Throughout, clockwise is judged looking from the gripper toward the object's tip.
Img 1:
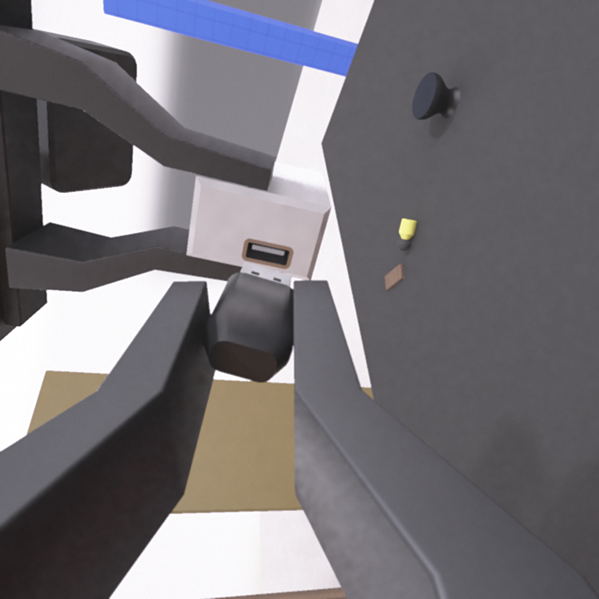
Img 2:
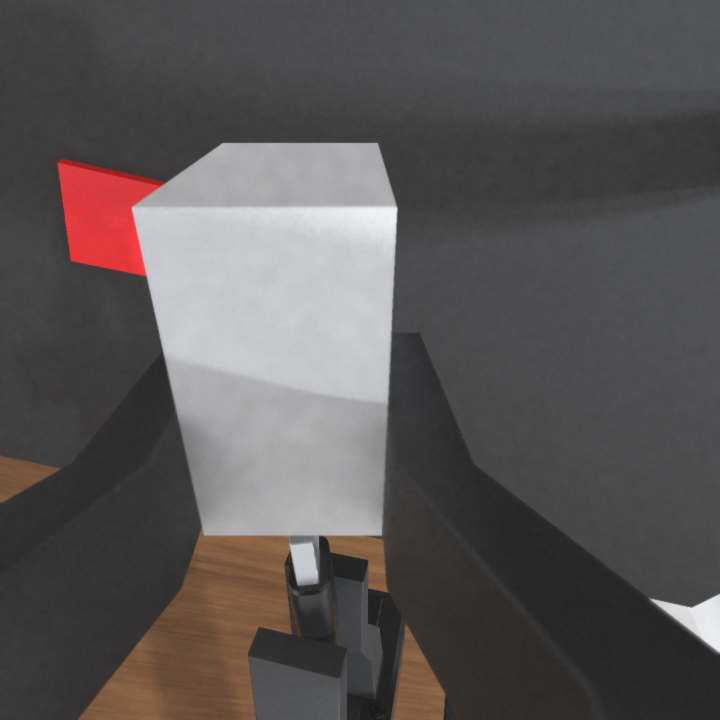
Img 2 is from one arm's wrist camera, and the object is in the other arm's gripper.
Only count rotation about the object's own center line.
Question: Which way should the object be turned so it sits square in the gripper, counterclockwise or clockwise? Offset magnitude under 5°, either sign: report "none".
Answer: counterclockwise
